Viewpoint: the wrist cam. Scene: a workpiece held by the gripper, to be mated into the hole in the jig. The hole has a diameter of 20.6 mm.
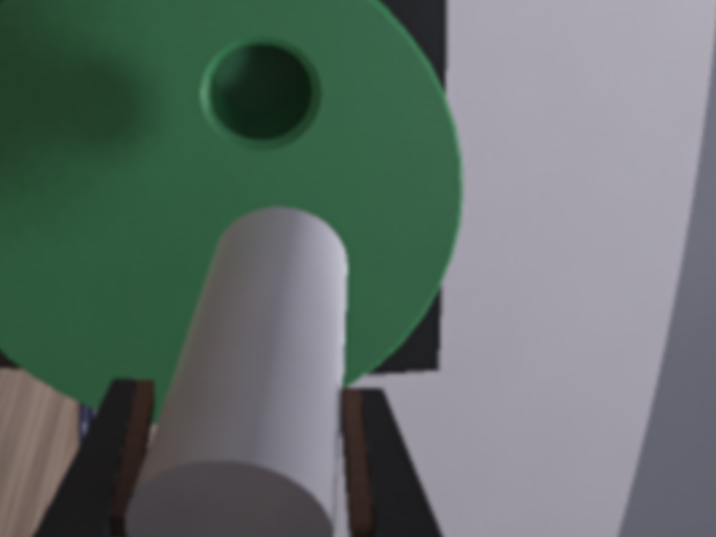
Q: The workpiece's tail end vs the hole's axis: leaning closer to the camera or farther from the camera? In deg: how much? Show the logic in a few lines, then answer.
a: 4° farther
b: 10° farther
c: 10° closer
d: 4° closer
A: If it were straight, the workpiece would be seen about 23° from end-on
It's seen about 27° from end-on
Its tail end leans 27 - 23 = 4° farther from the camera, so its tip points closer to the camera
=> a
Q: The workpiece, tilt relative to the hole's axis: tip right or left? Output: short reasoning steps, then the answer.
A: Tip at [280, 265]
50 mm back along its center line: [244, 455]
If it were straight, that would be at [289, 435]
The difference has a component of 45.8 px left
At about 9.43 px/mm, that's 45.8 / 9.43 = 4.9 mm
Its tail end leans asin(4.9 / 50) = 6° that way, so its tip points right
=> Right
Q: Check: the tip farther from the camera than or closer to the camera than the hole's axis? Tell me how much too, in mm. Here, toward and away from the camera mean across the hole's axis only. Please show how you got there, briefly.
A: Tip at [280, 265], hole at [261, 94]
Gap along the axis ≈ 55.1 mm
Pushed straight in, it lands at [274, 162]
Its miss has a component of 68.4 px farther from the camera
Scale that way ≈ 4.68 px/mm
Offset = 68.4 / 4.68 = 14.6 mm
=> Farther, 14.6 mm
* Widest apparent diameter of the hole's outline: 103 px
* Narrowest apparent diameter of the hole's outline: 97 px
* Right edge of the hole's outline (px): [312, 92]
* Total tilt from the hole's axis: 6°
